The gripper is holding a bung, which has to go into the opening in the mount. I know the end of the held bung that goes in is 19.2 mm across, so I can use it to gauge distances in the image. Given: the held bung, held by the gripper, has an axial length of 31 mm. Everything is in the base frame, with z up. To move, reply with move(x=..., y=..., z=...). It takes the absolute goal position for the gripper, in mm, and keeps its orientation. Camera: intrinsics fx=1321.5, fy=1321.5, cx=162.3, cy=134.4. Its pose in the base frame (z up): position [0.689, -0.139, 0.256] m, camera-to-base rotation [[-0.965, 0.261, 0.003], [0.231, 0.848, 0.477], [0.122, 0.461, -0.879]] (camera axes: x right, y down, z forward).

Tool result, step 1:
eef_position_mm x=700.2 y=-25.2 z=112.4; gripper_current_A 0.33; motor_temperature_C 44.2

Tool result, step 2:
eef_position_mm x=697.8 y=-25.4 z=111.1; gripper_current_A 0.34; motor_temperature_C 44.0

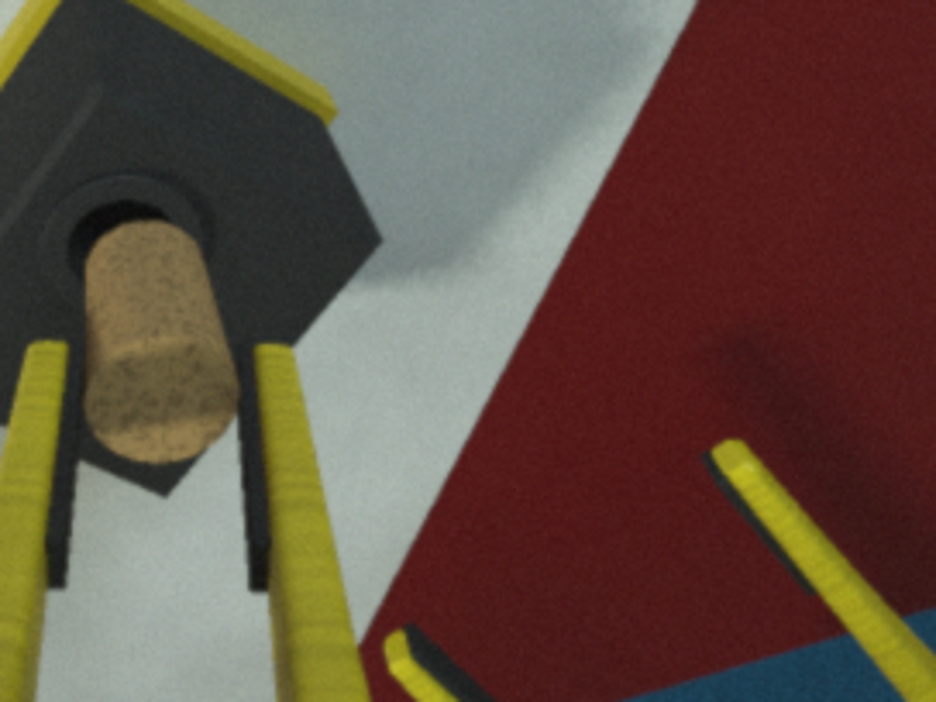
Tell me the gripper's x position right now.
697.8
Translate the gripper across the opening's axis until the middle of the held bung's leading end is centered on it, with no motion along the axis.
move(x=701.4, y=-15.3, z=111.1)
